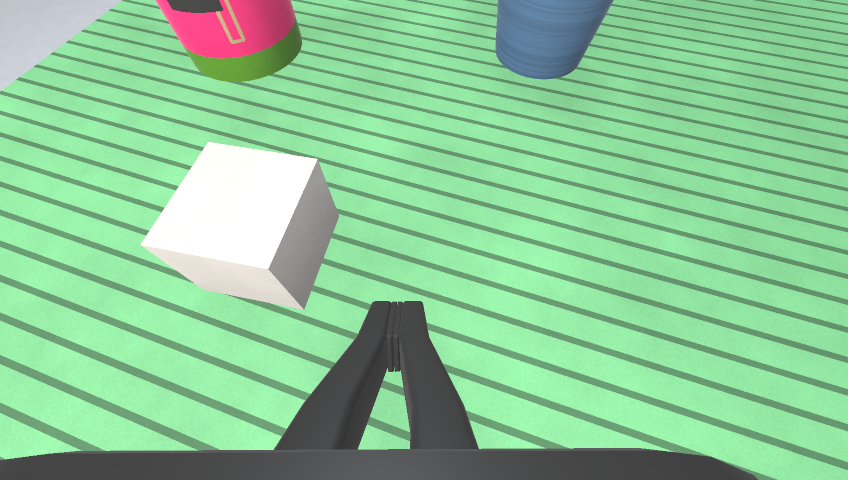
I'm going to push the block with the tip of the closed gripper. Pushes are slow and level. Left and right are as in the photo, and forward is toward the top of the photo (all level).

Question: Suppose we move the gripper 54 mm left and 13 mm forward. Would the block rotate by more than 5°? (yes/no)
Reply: yes

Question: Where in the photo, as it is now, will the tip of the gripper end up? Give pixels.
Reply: (259, 284)
